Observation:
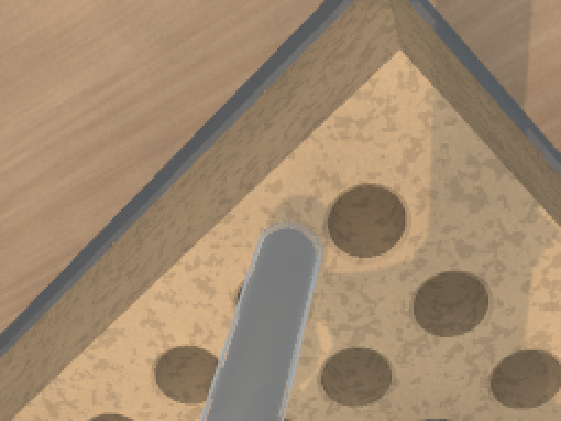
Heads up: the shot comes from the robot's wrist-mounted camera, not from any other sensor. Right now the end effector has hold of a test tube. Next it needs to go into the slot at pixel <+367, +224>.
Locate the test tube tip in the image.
[289, 248]
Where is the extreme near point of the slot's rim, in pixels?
[366, 187]
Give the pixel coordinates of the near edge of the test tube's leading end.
[287, 221]
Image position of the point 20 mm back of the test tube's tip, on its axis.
[270, 318]
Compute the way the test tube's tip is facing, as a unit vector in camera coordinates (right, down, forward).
[0.19, -0.67, 0.72]
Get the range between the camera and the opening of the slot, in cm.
19.3 cm
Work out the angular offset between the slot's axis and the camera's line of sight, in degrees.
26 degrees
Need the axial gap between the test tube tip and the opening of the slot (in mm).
20 mm
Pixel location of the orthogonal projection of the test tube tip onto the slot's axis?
[373, 280]
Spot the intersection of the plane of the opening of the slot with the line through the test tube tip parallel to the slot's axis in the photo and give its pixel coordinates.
[290, 194]
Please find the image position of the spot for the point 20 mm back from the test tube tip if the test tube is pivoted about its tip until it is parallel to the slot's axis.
[288, 312]
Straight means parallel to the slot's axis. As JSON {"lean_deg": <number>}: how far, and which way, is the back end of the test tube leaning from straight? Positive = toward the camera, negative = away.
{"lean_deg": -3}
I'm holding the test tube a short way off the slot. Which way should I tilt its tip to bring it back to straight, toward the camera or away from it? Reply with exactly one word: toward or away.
away
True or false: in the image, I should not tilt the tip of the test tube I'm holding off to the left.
False
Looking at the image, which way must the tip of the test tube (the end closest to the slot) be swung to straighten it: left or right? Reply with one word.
left
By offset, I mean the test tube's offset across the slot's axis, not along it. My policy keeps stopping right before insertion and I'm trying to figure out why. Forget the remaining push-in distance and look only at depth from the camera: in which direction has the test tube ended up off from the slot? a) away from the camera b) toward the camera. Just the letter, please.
b
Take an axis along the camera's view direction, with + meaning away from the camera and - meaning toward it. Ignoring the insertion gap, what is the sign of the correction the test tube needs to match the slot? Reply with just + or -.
+
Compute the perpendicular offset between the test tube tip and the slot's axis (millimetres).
15 mm
